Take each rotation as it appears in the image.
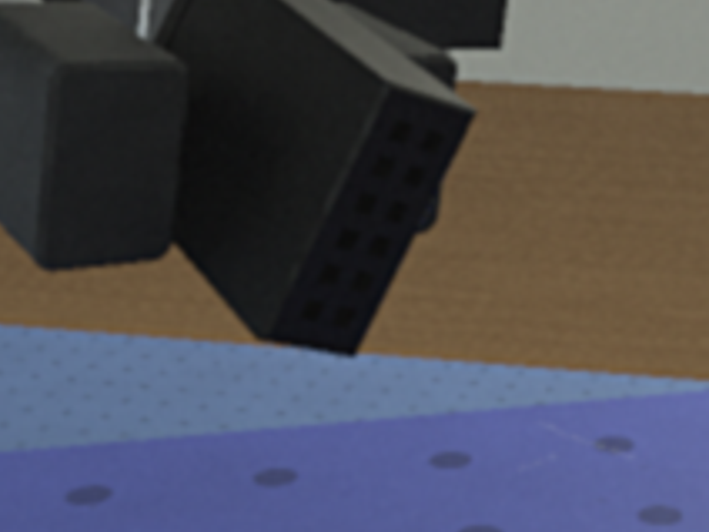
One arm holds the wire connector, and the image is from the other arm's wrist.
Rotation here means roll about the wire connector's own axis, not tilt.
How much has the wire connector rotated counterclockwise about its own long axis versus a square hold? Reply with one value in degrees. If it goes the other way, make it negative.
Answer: -18.5
